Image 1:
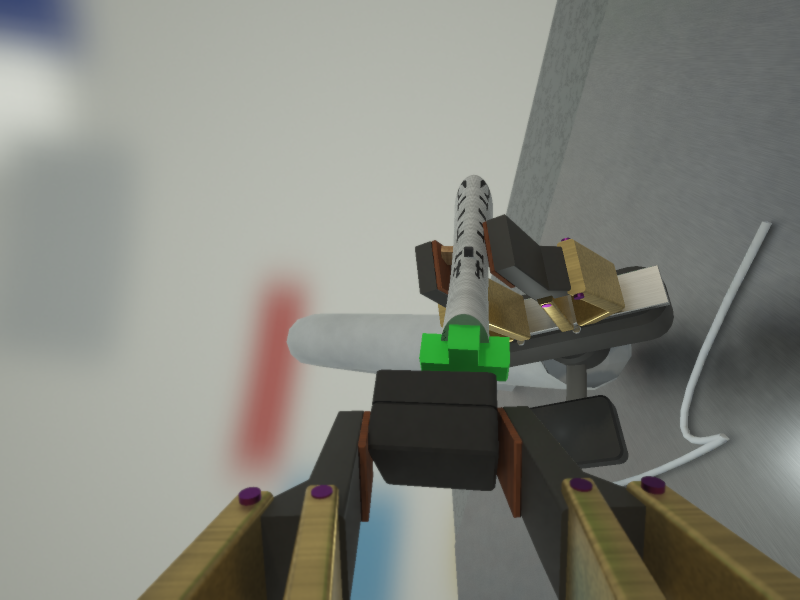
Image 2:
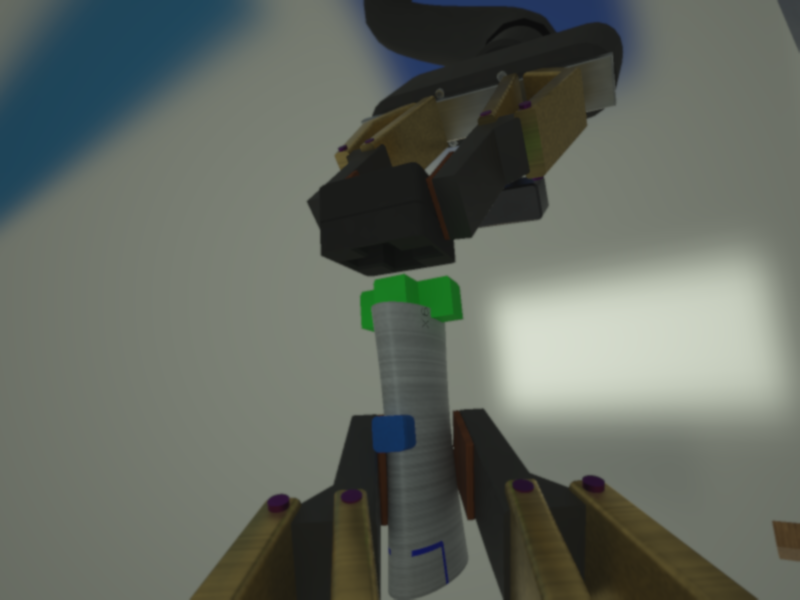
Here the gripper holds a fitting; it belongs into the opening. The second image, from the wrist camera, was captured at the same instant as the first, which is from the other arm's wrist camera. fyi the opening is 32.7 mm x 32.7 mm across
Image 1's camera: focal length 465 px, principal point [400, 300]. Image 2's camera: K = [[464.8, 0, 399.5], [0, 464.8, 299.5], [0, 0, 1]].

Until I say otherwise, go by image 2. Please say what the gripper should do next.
Swing the fitting's back end 2° away from the viewer, pivoting on its tip. Move the fitting 5.4 mm to the left and 7.5 mm away from the viewer. Then guide it straight in.
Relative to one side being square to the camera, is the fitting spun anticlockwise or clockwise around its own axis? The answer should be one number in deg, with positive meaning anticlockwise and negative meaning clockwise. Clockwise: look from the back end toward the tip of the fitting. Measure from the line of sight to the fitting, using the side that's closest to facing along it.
22
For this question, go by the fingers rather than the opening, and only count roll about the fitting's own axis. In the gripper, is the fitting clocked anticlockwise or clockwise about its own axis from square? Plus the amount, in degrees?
26° anticlockwise
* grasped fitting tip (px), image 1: [463, 372]
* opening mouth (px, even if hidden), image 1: [438, 397]
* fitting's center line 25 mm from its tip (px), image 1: [467, 315]
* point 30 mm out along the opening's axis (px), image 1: [442, 322]
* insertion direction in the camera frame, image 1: [-0.10, 0.80, -0.59]
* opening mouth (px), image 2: [391, 258]
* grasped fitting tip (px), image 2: [409, 287]
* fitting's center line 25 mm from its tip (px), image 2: [415, 363]
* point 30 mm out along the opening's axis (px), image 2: [395, 344]
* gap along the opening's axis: 12.2 mm
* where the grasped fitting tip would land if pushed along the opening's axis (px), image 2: [406, 251]
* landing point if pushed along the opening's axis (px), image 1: [462, 404]
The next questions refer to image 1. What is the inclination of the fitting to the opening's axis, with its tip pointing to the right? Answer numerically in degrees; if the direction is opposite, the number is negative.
-2
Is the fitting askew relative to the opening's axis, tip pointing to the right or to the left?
left
